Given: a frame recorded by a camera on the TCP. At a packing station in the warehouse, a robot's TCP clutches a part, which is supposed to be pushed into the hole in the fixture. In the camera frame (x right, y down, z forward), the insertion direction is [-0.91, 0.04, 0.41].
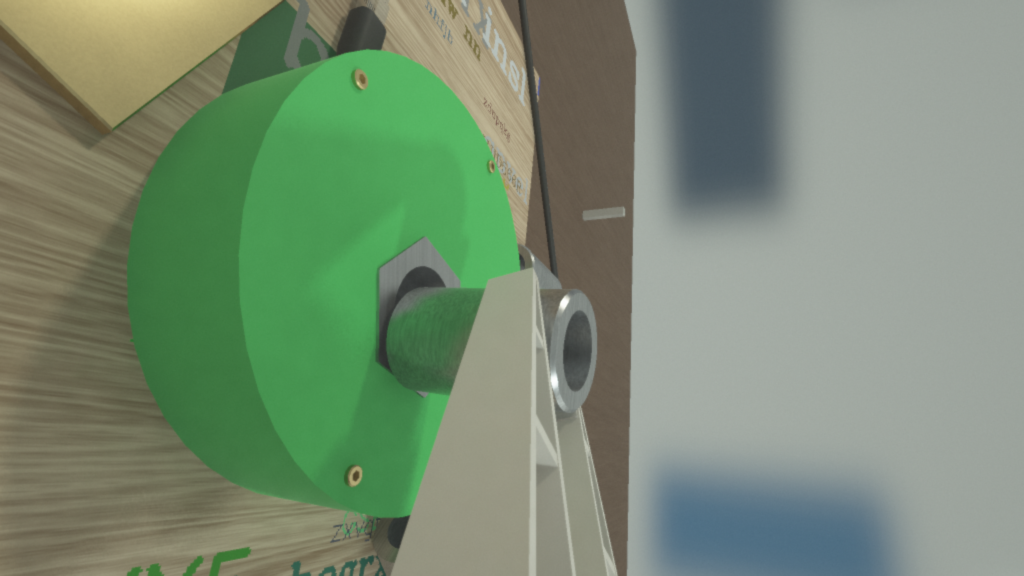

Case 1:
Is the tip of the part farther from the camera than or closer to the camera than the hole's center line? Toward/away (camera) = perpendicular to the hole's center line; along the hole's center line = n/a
closer
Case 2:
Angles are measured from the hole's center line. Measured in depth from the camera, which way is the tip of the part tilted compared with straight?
Away from the camera
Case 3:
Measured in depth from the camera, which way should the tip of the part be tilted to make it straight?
Toward the camera
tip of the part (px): (422, 338)
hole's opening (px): (425, 315)
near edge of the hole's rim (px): (393, 315)
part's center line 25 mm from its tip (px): (485, 343)
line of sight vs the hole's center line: 56°
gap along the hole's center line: 3 mm
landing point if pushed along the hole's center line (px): (414, 338)
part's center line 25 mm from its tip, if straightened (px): (488, 338)
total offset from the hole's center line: 10 mm
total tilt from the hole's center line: 5°
